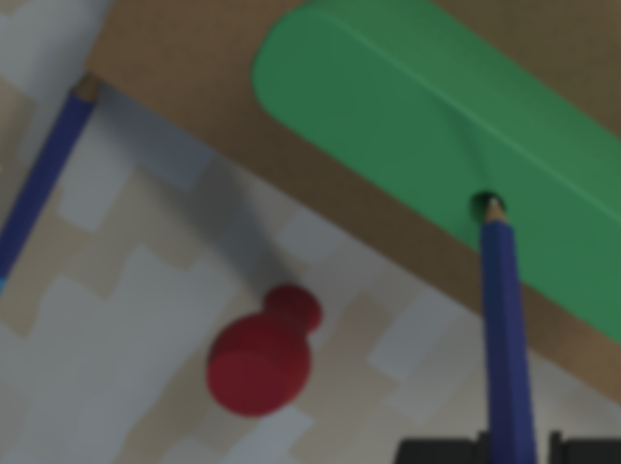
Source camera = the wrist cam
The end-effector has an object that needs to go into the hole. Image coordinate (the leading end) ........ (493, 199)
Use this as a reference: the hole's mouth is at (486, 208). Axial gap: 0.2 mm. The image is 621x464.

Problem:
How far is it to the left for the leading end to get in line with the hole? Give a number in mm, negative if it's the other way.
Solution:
1
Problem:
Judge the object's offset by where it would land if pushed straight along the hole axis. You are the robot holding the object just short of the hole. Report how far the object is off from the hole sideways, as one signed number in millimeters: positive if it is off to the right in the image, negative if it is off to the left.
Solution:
+1 mm
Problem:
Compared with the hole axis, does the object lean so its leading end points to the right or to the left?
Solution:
Left
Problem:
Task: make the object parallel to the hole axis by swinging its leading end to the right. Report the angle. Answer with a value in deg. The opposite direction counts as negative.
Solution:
9.6
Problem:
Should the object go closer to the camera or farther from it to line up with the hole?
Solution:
Farther
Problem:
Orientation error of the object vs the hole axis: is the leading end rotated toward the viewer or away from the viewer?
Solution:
Toward
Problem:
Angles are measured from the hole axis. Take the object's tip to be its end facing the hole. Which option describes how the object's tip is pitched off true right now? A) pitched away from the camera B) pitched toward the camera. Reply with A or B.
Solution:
B
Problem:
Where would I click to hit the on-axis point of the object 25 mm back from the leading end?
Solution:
(498, 266)
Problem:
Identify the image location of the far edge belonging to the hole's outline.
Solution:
(481, 225)
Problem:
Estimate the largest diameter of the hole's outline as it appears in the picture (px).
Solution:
39
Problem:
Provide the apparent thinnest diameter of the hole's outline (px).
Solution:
35
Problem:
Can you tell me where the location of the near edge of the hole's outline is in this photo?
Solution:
(491, 191)
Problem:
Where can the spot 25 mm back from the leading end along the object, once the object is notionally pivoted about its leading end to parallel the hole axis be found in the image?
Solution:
(479, 250)
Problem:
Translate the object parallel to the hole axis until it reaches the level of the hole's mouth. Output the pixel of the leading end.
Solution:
(493, 199)
